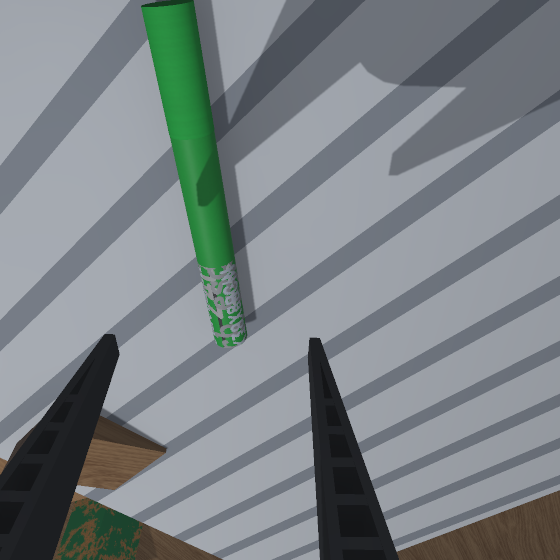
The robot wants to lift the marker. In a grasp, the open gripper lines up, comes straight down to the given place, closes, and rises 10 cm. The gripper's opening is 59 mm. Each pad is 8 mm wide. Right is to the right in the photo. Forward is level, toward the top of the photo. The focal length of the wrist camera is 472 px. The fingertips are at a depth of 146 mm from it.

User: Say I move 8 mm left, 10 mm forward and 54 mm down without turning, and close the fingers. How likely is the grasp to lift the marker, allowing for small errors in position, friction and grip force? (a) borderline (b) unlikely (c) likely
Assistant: b

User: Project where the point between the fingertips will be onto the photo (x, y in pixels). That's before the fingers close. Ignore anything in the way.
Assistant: [204, 229]

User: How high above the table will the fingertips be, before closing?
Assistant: 16 mm
